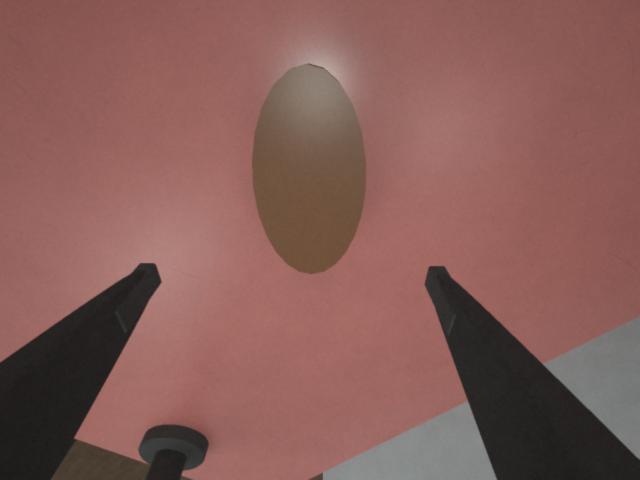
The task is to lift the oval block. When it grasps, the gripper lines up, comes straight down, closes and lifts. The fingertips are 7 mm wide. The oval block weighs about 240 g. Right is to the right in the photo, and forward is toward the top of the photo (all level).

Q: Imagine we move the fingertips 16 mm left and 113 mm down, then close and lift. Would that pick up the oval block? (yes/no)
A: no

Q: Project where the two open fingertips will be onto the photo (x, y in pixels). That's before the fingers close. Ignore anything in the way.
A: (208, 177) and (357, 178)

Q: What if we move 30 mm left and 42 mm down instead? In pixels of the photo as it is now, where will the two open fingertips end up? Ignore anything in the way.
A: (138, 224) and (345, 226)

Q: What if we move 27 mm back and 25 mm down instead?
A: (195, 284) and (402, 286)

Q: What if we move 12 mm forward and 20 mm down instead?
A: (172, 223) and (417, 226)

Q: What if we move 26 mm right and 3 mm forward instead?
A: (222, 267) and (491, 269)

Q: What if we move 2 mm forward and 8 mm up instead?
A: (147, 280) and (433, 283)

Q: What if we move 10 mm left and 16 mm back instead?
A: (147, 303) and (396, 305)

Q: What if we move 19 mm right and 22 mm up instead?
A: (186, 311) and (499, 313)

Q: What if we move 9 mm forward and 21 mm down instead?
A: (175, 228) and (416, 231)
